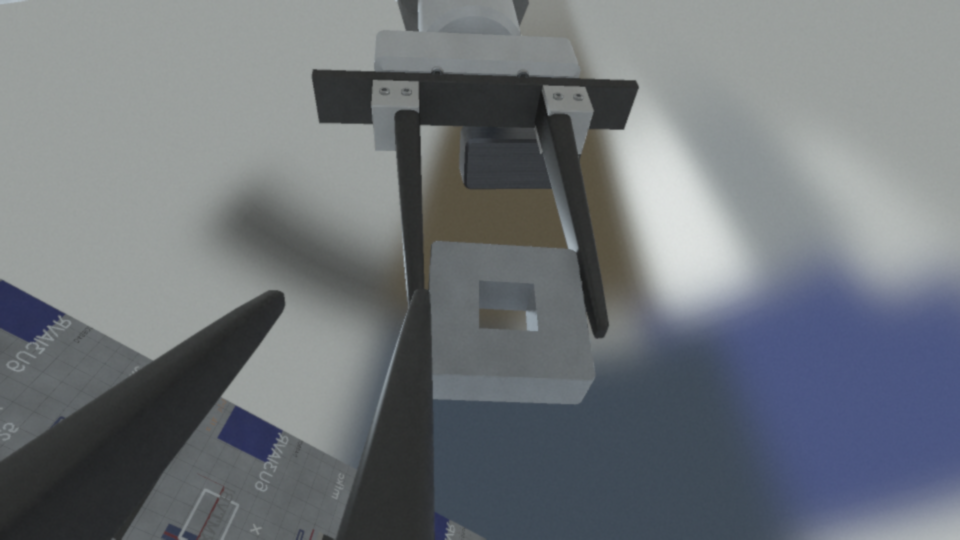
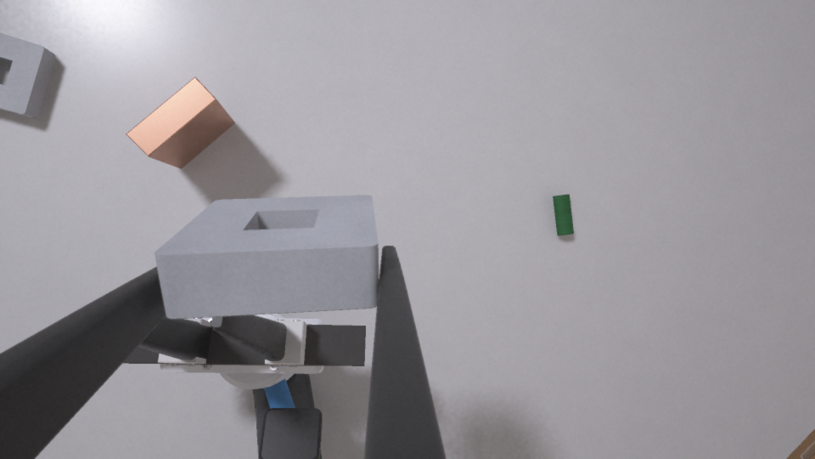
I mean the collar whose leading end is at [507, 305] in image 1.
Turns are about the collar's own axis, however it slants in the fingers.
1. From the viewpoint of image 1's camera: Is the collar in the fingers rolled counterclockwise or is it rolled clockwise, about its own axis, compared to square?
Clockwise
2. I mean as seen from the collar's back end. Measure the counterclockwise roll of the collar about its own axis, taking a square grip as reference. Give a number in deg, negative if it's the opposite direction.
4
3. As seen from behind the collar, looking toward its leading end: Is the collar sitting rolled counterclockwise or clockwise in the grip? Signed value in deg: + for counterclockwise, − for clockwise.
4
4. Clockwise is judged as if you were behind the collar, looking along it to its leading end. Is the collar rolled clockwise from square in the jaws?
No
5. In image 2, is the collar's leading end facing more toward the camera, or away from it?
Away
